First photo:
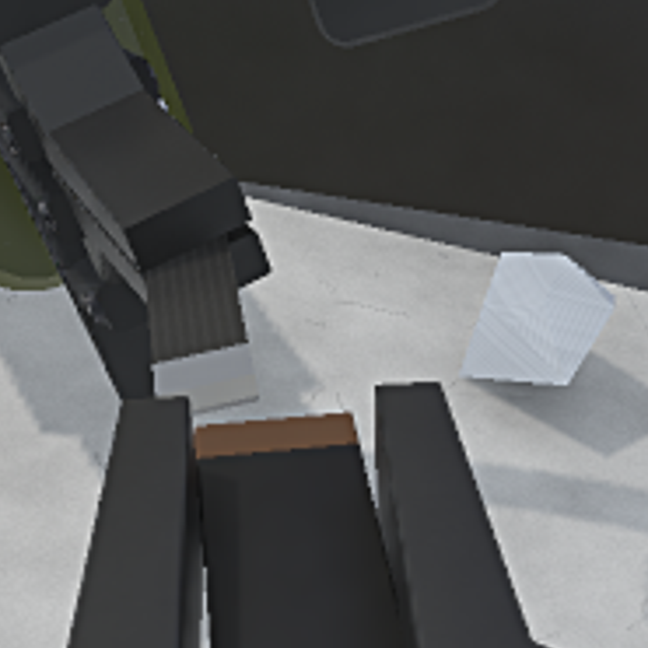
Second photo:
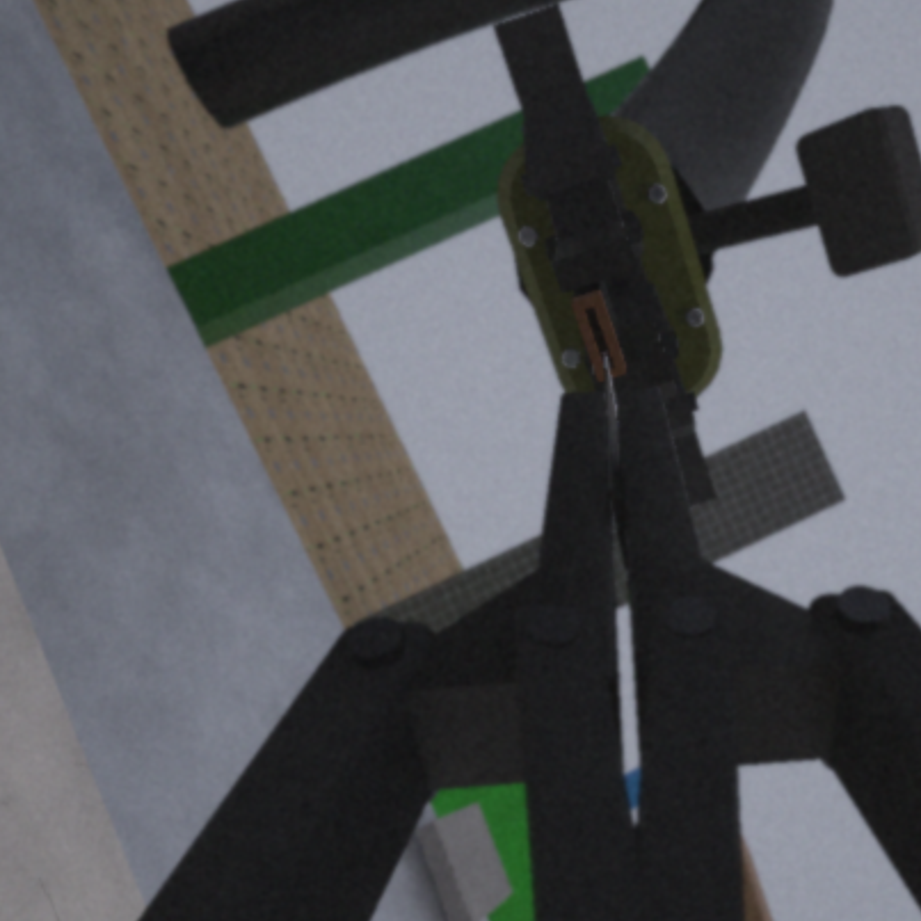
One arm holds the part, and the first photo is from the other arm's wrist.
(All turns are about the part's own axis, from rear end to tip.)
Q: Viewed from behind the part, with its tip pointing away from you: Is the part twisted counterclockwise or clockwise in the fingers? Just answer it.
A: Counterclockwise
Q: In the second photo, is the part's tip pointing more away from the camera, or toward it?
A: Away
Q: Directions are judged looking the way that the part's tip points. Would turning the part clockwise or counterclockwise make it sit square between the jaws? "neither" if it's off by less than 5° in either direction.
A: Clockwise
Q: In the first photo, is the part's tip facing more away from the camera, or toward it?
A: Toward
